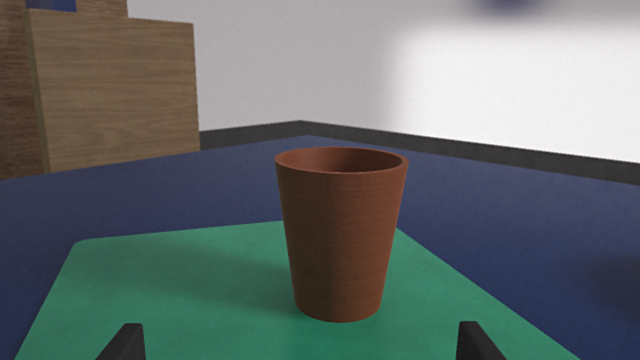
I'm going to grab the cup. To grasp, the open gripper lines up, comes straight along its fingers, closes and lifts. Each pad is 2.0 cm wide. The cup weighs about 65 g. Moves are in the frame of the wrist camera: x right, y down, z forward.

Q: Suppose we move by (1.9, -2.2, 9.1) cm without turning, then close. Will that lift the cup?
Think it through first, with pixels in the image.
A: Open fingertips: (251, 240) and (439, 240)
Their height above the table: 5.6 cm
Way in: clear.
Between the pads: nothing. They close 0.5 cm short of it.
Answer: No

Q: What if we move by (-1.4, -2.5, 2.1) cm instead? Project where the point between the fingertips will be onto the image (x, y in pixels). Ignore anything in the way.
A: (265, 257)

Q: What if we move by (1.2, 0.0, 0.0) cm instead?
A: (340, 351)
